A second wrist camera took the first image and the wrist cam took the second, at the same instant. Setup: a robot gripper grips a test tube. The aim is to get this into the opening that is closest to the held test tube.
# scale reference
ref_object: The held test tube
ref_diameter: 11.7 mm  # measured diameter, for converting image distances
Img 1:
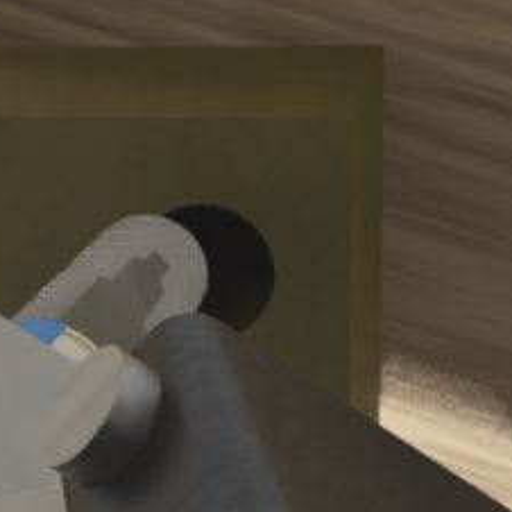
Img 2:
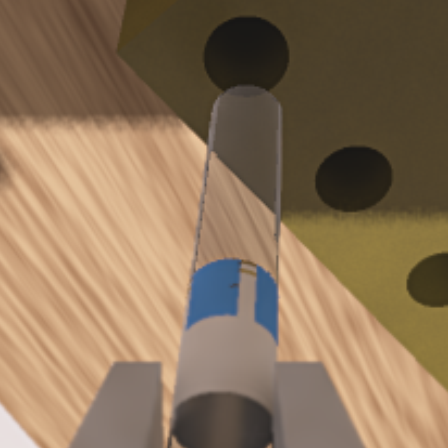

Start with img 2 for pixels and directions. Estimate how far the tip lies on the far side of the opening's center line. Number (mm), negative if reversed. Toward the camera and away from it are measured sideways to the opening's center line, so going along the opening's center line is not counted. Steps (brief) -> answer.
Img 2: tip at (247, 114), opening at (246, 57)
Img 1: tip at (148, 272), opening at (203, 273)
Let g be the gap along the axis, d the offset away from img 2's camera, and s the offset to the right in img 2
s ≈ -0.2 mm
In img 2 it looks 8.9 mm out along the axis: 0.43 g + 0.9 d = 8.9
In img 1 it looks -4.5 mm across the axis (right is positive): -0.99 d - 0.12 s = -4.5
Solving: g = 11.1 mm, d = 4.6 mm
Answer: 4.6
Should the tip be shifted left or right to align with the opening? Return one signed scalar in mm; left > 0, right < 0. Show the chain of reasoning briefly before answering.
Tip at (247, 114), opening at (246, 57)
Gap along the axis ≈ 11.2 mm
Pushed straight in, it lands at (245, 82)
Its miss has a component of 1.5 px left
Scale that way ≈ 5.85 px/mm
Offset = 1.5 / 5.85 = 0.3 mm
Answer: -0.3
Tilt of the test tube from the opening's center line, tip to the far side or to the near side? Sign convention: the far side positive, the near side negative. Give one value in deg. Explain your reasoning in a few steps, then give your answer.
If it were straight, the test tube would be seen about 29° from end-on
It's seen about 30° from end-on
Its back end leans 30 - 29 = 1° to the far side, so its tip points to the near side
Answer: -1
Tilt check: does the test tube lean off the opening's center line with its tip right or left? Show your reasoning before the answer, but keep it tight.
Tip at (247, 114)
50 mm back along its center line: (231, 319)
If it were straight, that would be at (255, 313)
The difference has a component of 24.4 px left
At about 8.06 px/mm, that's 24.4 / 8.06 = 3.0 mm
Its back end leans asin(3.0 / 50) = 3° that way, so its tip points right
Answer: right
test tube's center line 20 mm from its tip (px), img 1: (109, 318)
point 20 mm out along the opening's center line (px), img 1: (169, 329)
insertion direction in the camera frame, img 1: [0.31, -0.22, 0.93]
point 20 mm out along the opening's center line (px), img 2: (248, 115)
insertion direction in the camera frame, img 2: [0.00, -0.68, 0.73]
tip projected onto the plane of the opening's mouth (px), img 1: (169, 244)
